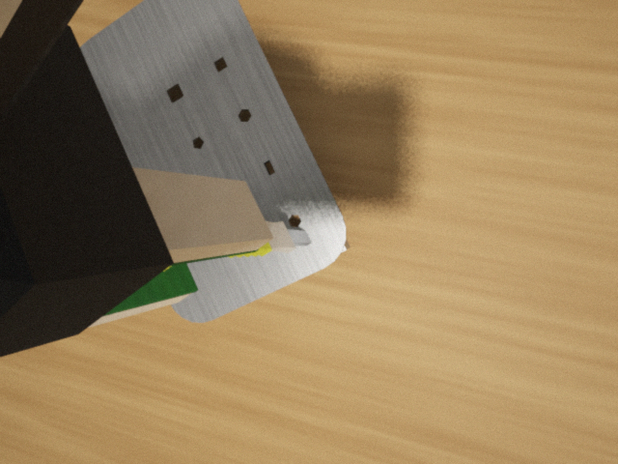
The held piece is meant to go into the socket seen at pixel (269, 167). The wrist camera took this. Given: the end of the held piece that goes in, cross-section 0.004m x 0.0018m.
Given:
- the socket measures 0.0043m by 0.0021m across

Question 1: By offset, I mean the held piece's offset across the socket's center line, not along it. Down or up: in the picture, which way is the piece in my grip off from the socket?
down
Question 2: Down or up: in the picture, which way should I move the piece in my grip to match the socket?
up
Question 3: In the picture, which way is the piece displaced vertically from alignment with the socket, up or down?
Down
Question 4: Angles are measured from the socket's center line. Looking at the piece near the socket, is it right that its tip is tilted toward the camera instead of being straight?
Yes
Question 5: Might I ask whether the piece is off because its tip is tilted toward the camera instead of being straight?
Yes
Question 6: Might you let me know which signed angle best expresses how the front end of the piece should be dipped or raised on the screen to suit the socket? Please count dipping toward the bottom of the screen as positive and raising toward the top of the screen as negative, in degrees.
-2°
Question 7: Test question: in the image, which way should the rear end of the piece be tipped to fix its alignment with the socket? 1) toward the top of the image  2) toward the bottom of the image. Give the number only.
2
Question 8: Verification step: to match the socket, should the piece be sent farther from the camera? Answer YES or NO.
YES
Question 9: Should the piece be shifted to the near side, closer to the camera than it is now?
No
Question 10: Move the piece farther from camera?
Yes
